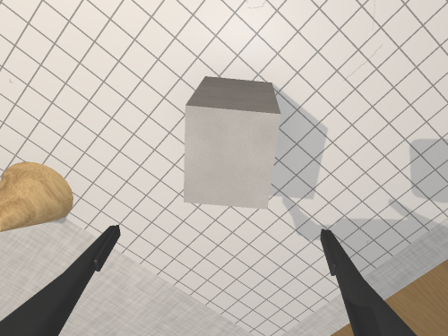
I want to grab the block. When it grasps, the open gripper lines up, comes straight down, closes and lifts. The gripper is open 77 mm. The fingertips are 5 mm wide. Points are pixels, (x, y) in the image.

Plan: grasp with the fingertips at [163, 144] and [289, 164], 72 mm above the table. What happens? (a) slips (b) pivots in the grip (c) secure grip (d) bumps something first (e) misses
c
